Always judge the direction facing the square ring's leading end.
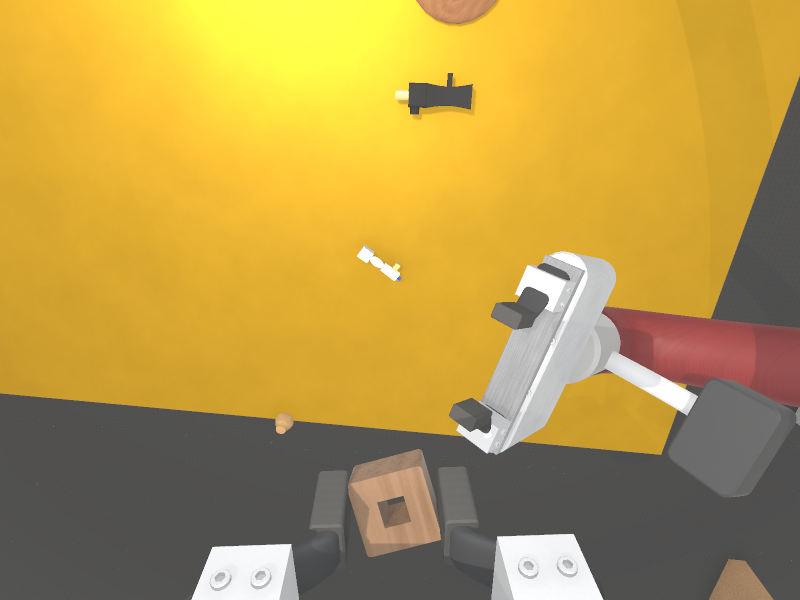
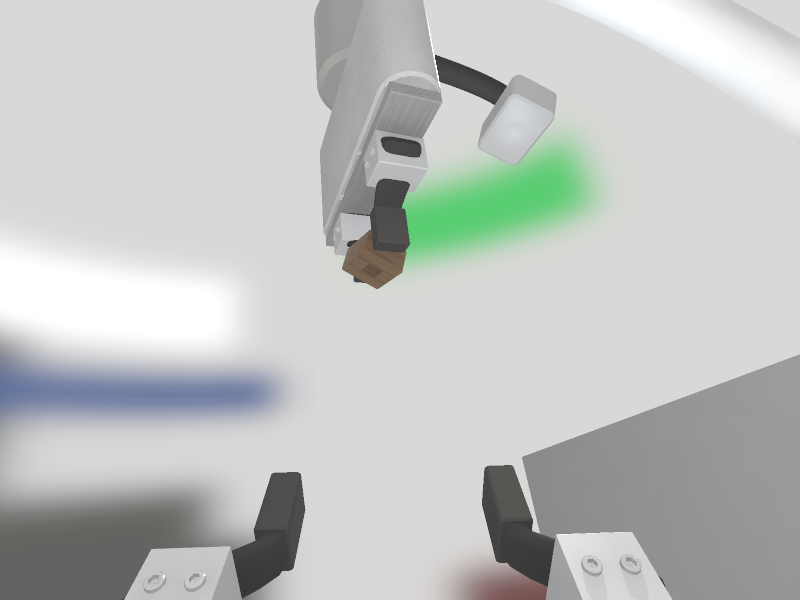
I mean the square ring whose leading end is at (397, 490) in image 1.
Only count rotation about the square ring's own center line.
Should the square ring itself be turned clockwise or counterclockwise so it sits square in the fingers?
Counterclockwise

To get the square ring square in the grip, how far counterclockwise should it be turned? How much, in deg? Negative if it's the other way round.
+15
